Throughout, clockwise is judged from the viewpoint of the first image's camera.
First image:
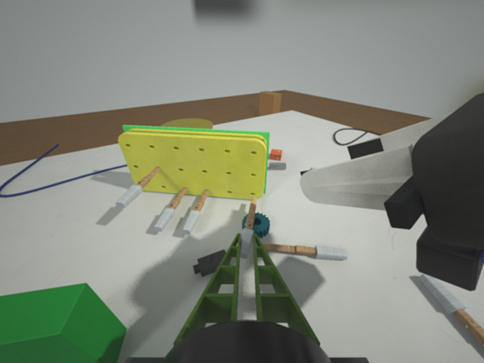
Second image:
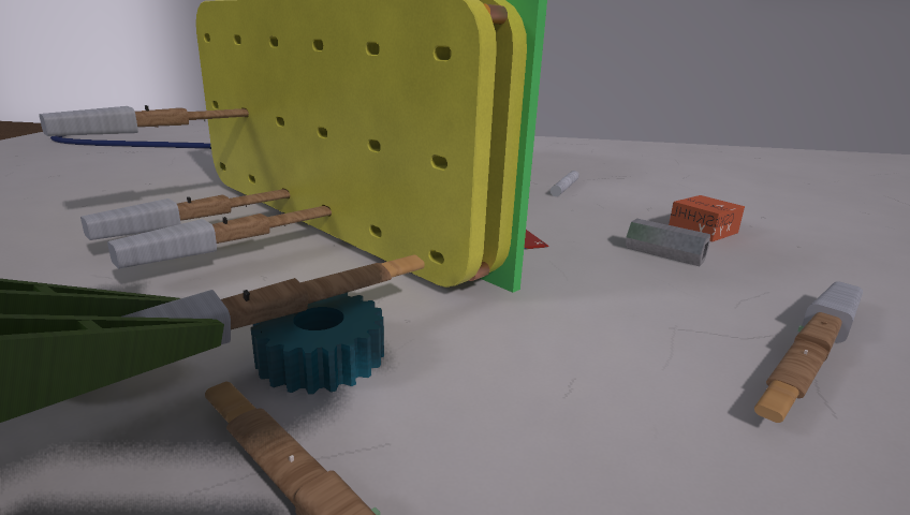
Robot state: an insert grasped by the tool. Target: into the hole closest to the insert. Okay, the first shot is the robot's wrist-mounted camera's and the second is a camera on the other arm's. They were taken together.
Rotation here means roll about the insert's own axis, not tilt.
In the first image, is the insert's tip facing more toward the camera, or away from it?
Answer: away
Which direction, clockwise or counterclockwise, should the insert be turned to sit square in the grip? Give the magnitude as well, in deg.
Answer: 14° counterclockwise
